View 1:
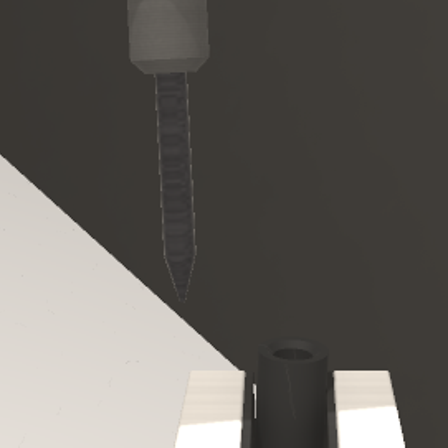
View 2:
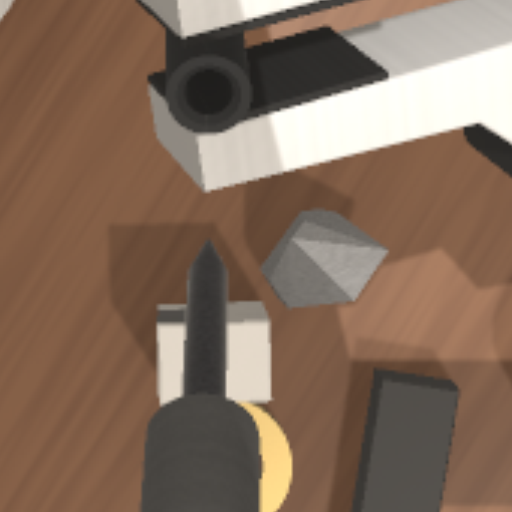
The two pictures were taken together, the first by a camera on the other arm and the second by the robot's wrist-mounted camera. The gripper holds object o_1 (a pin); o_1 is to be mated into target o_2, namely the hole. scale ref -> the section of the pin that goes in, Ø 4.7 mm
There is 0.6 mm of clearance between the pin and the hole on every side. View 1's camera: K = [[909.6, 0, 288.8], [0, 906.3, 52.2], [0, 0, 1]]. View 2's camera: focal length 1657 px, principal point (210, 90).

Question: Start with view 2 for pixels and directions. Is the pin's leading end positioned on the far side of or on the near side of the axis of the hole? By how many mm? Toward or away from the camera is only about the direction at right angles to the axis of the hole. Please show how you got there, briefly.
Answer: View 2: tip at (208, 241), hole at (208, 95)
View 1: tip at (182, 301), hole at (293, 349)
Let g be the gap along the axis, d the offset away from view 2's camera, and s the offset to the right in view 2
s ≈ -1.1 mm
In view 2 it looks 17.5 mm out along the axis: 0.39 g + 0.92 d + 0.01 s = 17.5
In view 1 it looks 5.9 mm out along the axis: 0.93 g + 0.02 d - 0.36 s = 5.9
Solving: g = 5.6 mm, d = 16.7 mm
So: far side, 16.7 mm

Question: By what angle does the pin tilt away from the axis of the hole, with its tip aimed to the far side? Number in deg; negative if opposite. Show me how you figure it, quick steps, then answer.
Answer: Tip at (208, 241)
30 mm back along its center line: (203, 401)
If it were straight, that would be at (216, 377)
The difference has a component of 24.4 px to the far side
At about 8.23 px/mm, that's 24.4 / 8.23 = 3.0 mm
Its tail end leans asin(3.0 / 30) = 6° that way, so its tip points to the near side
So: -6

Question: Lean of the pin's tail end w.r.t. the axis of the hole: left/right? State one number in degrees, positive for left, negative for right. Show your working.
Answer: Tip at (208, 241)
30 mm back along its center line: (203, 401)
If it were straight, that would be at (216, 377)
The difference has a component of 14.3 px left
At about 9.63 px/mm, that's 14.3 / 9.63 = 1.5 mm
Its tail end leans asin(1.5 / 30) = 3° that way, so its tip points right
So: 3
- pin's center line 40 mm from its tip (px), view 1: (168, 31)
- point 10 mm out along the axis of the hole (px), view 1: (296, 281)
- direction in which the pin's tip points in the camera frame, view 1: [0.05, 1.00, -0.01]
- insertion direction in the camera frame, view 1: [-0.04, 1.00, 0.05]
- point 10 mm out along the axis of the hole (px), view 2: (211, 129)
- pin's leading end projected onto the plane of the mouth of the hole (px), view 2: (207, 220)
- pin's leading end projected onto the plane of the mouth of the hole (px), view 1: (181, 338)

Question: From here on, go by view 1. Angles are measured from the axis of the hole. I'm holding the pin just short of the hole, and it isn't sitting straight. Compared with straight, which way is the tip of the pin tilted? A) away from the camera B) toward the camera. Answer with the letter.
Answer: B
